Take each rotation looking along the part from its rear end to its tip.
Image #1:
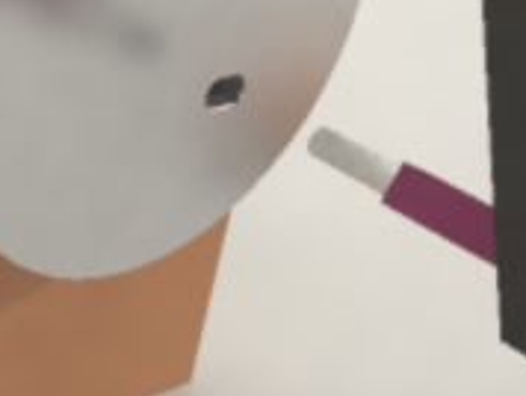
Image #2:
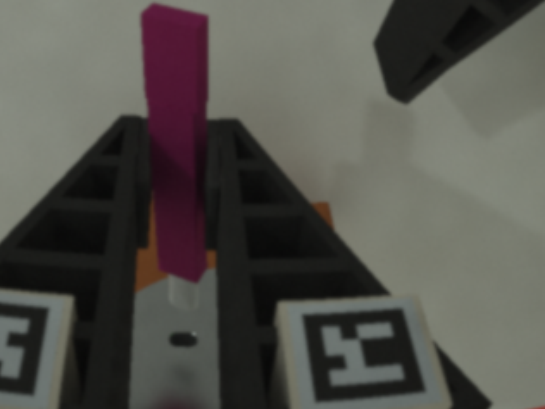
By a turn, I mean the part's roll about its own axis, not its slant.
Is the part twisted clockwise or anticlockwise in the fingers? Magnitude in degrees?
Clockwise, 26.0°
